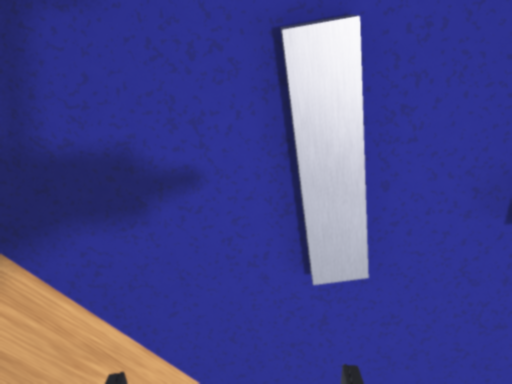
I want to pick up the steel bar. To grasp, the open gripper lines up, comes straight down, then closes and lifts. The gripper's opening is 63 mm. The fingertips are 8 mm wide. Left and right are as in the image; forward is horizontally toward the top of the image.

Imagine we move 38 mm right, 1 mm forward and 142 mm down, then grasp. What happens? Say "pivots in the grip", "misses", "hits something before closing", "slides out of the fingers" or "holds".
hits something before closing

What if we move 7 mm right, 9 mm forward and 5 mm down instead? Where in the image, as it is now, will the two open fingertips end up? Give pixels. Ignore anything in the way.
(152, 343) and (365, 335)

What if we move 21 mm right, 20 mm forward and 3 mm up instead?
(192, 342) and (431, 334)

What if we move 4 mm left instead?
(115, 380) and (328, 373)

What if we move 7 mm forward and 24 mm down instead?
(143, 302) and (329, 295)

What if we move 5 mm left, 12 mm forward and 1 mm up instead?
(100, 355) and (326, 347)
